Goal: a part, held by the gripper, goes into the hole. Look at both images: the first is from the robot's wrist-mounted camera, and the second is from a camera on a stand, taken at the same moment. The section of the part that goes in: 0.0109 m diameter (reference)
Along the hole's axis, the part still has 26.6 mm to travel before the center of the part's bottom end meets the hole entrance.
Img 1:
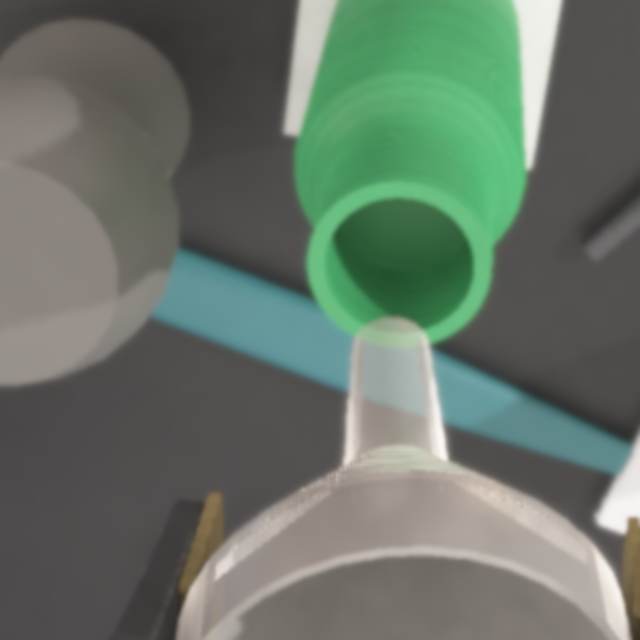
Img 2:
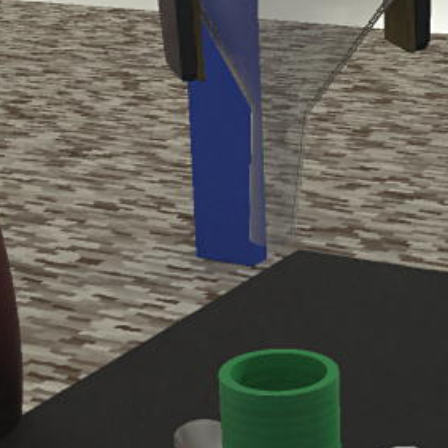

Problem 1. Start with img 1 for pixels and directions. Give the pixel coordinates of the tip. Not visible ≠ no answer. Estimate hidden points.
(390, 350)
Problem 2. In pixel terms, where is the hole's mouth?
(399, 266)
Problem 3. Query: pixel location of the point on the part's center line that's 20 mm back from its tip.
(395, 454)
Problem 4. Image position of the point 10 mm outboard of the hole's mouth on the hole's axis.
(395, 301)
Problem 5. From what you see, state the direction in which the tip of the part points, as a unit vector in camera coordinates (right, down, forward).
[-0.09, -0.42, 0.90]
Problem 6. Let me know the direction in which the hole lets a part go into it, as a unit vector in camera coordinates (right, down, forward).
[-0.01, -0.35, 0.94]
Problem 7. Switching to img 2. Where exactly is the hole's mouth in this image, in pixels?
(278, 371)
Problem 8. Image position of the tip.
(272, 239)
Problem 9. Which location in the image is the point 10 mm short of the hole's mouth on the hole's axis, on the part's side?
(276, 324)
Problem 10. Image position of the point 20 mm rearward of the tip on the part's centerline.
(278, 139)
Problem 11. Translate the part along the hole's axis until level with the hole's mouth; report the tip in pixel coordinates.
(276, 367)
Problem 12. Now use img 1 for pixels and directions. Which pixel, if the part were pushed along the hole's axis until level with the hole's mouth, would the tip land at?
(401, 250)
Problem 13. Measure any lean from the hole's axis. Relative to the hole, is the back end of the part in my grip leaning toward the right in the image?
Yes
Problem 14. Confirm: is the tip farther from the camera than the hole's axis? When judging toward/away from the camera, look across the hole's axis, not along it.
no
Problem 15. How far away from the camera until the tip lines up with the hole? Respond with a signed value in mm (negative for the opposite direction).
2.3
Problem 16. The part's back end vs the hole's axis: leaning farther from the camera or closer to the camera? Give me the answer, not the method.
farther
